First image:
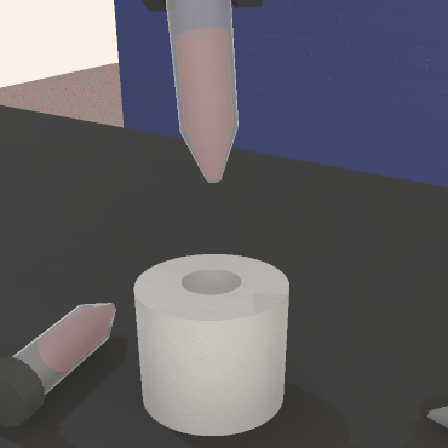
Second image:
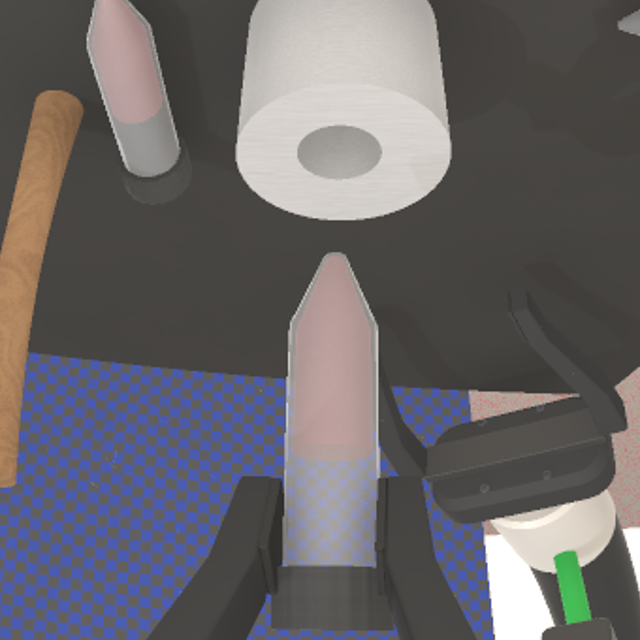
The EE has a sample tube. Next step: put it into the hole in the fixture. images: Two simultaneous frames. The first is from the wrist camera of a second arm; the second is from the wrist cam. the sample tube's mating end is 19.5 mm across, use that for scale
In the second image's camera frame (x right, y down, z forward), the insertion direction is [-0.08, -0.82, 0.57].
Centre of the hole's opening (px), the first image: (211, 281)
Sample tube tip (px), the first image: (213, 180)
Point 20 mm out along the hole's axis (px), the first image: (210, 229)
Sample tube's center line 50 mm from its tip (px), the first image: (200, 18)
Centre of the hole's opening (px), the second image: (339, 153)
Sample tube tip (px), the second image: (335, 257)
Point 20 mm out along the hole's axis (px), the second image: (340, 216)
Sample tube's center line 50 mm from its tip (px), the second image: (331, 473)
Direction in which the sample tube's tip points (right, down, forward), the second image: [-0.03, -0.87, 0.50]
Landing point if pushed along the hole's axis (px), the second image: (334, 139)
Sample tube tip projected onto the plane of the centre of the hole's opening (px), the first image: (214, 275)
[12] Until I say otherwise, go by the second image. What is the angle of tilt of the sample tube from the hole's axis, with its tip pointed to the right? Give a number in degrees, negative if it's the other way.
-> +2
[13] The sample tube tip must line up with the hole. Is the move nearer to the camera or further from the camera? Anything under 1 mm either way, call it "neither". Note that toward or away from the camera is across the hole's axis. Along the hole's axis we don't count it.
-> Further
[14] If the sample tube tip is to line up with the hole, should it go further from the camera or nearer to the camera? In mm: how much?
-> Further, 5.8 mm
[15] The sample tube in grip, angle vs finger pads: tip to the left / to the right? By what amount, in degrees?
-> 0°
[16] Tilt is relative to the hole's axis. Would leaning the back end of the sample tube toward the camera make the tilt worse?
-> No
